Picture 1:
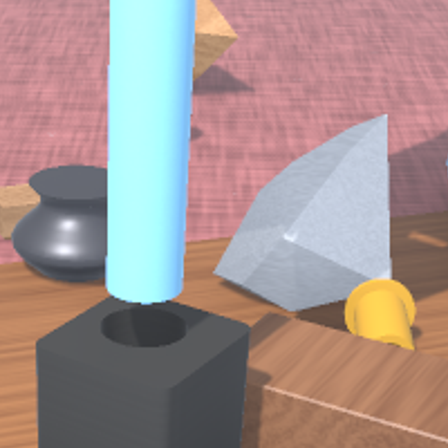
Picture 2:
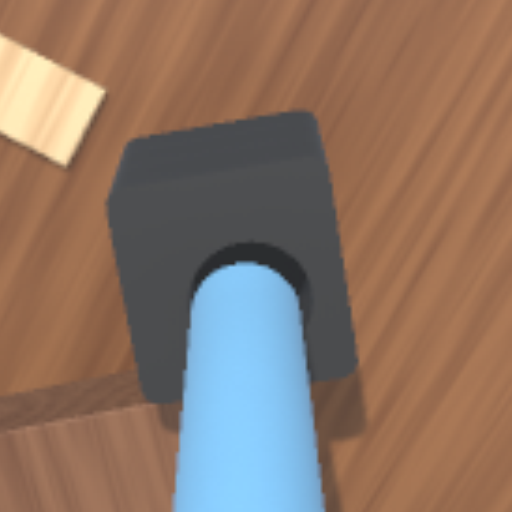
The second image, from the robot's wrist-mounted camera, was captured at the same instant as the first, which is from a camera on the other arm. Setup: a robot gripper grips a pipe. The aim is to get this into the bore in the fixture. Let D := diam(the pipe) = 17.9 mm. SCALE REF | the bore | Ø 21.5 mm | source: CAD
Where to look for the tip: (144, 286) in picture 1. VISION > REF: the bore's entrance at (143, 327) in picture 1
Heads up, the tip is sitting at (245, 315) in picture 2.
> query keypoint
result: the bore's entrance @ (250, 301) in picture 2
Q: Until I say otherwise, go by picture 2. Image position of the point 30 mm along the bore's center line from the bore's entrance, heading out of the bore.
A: (252, 361)
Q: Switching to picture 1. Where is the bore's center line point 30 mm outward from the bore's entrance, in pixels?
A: (147, 208)
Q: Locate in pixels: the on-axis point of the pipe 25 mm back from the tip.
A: (147, 184)
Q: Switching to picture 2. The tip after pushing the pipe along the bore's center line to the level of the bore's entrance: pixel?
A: (244, 294)
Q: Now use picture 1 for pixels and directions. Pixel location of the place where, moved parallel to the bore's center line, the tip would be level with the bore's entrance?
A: (143, 330)
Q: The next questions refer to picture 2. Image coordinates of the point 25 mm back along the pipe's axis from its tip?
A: (246, 367)
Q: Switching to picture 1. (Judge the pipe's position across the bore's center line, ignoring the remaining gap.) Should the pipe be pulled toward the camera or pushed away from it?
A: pushed
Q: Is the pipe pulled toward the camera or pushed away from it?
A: pulled
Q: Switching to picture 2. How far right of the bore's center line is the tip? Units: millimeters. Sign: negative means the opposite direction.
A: -1
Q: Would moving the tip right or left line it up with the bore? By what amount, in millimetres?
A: 1 mm right
